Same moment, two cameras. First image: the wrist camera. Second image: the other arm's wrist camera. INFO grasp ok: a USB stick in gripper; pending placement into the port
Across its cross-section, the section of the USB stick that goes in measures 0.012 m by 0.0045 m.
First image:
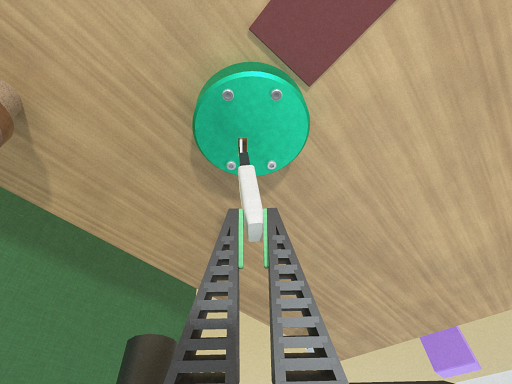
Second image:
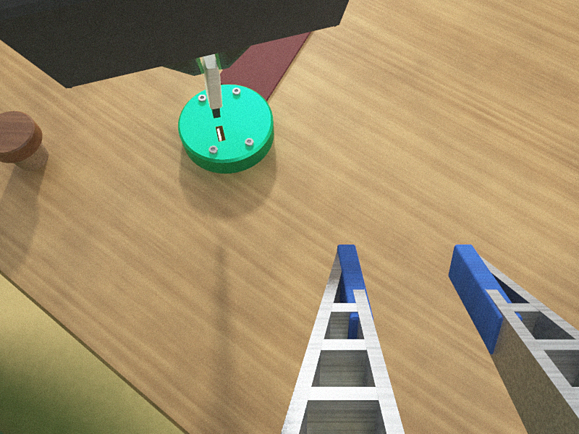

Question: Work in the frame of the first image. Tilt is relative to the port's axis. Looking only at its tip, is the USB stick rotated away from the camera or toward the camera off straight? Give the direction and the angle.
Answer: Toward the camera, 3.5°

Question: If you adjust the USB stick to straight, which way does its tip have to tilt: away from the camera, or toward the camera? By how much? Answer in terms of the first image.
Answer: Away from the camera, 3.5 degrees

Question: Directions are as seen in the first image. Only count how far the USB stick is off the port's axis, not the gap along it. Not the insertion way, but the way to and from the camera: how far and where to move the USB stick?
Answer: 4.0 mm farther from the camera

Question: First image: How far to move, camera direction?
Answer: 4.0 mm away from the camera.

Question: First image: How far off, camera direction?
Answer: 4.0 mm too close to the camera.

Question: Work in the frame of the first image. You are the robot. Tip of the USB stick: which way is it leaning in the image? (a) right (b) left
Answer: b

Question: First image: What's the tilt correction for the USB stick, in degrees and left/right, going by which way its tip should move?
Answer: 5.0° right
